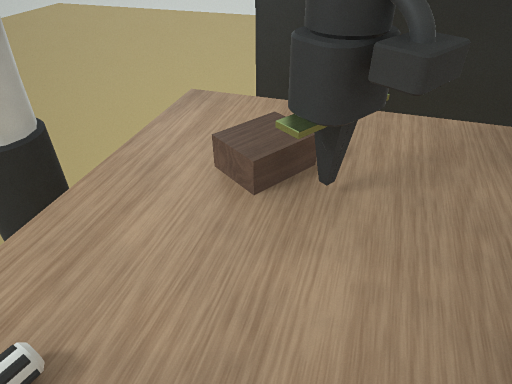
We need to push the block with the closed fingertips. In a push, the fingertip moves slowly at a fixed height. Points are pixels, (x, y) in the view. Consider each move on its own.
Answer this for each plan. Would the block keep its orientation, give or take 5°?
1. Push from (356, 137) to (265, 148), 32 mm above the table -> No
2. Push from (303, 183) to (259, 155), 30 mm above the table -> No
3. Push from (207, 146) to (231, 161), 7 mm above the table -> No
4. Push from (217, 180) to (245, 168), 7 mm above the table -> Yes
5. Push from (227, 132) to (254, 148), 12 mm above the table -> Yes
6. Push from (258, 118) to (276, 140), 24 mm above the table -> No
